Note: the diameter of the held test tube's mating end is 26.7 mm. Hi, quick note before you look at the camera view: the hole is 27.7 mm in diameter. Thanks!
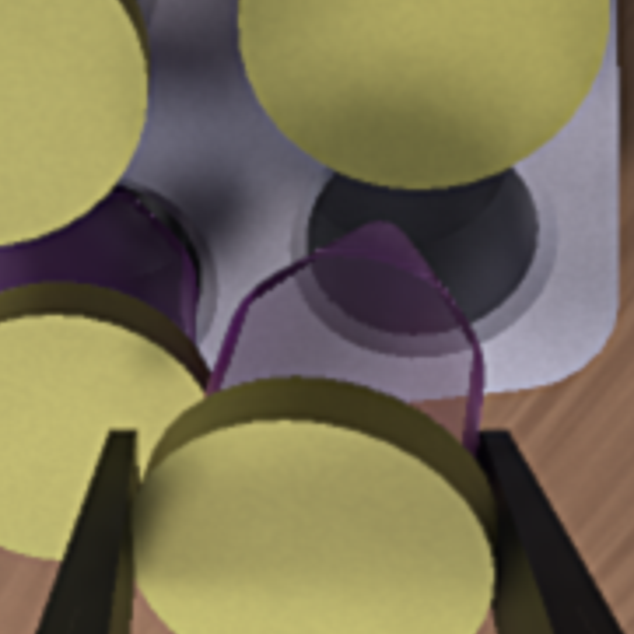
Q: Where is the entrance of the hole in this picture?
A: (425, 247)
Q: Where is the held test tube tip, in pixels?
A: (380, 246)
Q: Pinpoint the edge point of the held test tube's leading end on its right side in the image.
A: (409, 244)
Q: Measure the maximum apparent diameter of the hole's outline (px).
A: 235
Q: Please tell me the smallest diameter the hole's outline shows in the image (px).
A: 200
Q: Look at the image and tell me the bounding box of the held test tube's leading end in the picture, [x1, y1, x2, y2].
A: [351, 221, 409, 271]
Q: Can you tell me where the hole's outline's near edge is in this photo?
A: (406, 144)
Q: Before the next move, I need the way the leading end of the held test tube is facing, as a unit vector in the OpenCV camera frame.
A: [0.20, -0.65, 0.73]
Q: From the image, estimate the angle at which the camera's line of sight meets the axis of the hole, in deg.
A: 32
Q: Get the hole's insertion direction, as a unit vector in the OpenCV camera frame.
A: [0.00, -0.65, 0.76]
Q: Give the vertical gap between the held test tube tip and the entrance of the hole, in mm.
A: 3.0
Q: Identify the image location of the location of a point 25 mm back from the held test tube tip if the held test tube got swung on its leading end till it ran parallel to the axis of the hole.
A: (401, 374)
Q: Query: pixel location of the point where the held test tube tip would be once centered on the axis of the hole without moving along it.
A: (427, 260)
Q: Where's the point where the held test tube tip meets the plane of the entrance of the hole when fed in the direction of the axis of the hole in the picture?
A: (378, 233)
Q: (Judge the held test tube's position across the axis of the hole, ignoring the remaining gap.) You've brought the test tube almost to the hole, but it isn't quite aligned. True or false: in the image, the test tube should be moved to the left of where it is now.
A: False
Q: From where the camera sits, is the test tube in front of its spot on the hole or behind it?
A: in front
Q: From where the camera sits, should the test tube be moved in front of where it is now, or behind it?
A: behind
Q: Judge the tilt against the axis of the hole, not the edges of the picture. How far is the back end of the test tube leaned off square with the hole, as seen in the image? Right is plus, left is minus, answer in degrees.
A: -11°
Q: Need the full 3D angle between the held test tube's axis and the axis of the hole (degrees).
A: 11
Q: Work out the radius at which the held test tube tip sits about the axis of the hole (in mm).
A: 5.8
